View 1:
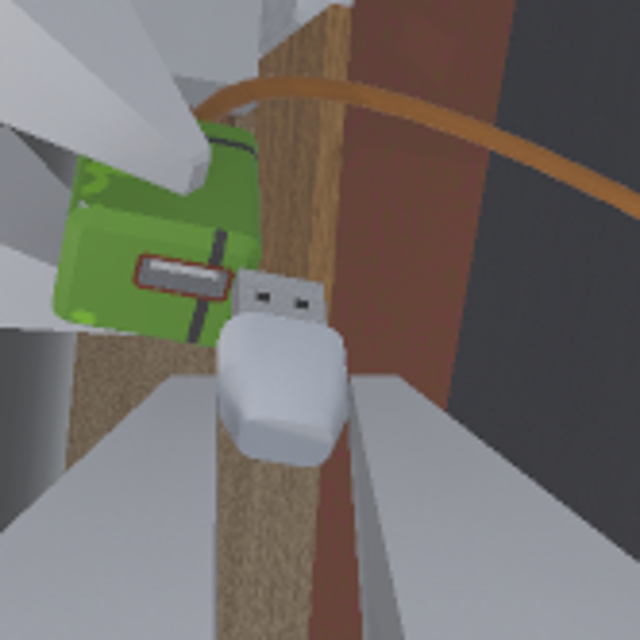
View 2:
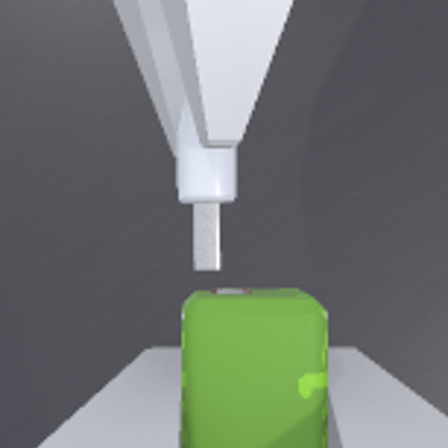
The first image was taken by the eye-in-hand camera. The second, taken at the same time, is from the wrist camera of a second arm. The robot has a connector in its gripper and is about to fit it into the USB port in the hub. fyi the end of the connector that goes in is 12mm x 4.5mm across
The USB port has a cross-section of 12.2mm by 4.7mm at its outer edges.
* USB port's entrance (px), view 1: [183, 278]
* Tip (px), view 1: [276, 287]
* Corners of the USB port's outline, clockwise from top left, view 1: [143, 257], [229, 272], [221, 298], [137, 283]
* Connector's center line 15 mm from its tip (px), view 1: [280, 359]
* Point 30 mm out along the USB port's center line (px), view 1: [176, 429]
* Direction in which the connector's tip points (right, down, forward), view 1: [0.04, -0.64, 0.77]
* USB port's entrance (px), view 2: [231, 291]
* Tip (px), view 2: [207, 269]
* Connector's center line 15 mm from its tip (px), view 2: [206, 184]
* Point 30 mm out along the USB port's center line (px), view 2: [229, 107]
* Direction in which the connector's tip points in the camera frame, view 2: [0.01, 1.00, 0.04]
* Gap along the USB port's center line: 3 mm
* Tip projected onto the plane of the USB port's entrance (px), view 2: [207, 287]
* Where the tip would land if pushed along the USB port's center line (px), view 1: [276, 272]

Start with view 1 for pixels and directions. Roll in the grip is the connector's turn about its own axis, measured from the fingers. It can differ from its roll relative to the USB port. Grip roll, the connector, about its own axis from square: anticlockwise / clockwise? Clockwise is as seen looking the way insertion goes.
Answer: Clockwise

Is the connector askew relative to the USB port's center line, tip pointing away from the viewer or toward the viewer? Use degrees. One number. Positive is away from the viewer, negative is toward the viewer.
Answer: 0

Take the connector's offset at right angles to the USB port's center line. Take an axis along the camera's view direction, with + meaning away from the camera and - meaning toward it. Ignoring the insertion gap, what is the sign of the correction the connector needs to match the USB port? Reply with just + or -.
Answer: +

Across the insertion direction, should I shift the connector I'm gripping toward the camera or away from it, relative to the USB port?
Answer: I should shift it away from the camera.

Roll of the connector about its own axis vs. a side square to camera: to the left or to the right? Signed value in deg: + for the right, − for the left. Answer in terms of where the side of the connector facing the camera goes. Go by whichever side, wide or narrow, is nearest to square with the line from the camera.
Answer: 17

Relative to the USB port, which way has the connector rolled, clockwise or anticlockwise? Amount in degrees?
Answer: 0°

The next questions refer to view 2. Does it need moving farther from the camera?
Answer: No.

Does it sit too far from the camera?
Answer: Yes.

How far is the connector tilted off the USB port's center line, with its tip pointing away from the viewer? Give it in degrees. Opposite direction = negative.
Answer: 0
